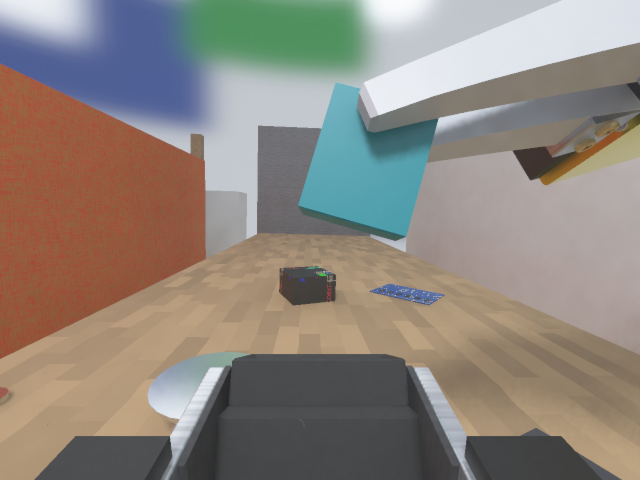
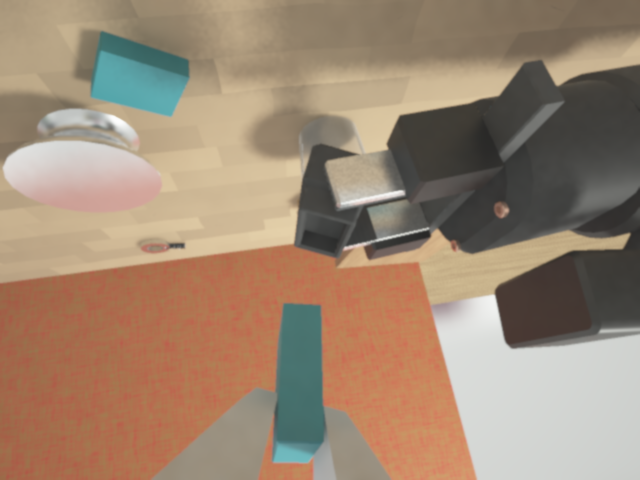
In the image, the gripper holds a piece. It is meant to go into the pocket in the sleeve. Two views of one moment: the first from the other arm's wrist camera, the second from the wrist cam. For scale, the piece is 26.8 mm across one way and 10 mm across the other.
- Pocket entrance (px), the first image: [318, 356]
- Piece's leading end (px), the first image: [349, 225]
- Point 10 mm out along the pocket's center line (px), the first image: [319, 310]
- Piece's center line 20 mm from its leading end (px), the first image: [370, 152]
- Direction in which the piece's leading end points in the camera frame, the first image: [-0.28, 0.96, -0.08]
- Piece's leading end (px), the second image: [297, 324]
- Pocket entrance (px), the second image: [320, 237]
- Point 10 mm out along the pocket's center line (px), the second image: [313, 264]
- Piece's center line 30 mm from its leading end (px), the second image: [295, 439]
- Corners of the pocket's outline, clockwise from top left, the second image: [305, 213], [347, 225], [333, 256], [299, 246]
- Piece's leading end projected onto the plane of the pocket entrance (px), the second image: [324, 228]
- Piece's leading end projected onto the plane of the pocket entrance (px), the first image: [354, 356]
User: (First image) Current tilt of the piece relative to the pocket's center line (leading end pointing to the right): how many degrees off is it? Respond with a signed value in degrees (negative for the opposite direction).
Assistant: -17
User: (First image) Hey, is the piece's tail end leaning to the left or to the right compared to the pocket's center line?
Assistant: Right
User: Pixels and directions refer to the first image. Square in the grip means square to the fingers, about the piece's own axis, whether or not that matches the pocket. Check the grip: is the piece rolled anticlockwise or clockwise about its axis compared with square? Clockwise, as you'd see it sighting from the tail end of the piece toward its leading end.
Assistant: Anticlockwise
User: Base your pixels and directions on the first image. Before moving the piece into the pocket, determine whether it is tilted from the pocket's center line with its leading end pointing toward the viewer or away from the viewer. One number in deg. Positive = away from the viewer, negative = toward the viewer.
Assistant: 13
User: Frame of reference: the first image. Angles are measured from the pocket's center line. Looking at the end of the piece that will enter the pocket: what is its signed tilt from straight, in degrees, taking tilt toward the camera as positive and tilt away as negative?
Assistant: -13°
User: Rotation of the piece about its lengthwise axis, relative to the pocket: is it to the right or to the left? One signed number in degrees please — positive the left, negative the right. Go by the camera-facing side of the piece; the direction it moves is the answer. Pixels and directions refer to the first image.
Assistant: 0
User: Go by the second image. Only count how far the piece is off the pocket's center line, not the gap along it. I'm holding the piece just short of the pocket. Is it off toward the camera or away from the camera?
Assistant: It's off toward the camera.
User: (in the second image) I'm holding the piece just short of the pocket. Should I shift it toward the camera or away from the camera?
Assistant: I should shift it away from the camera.
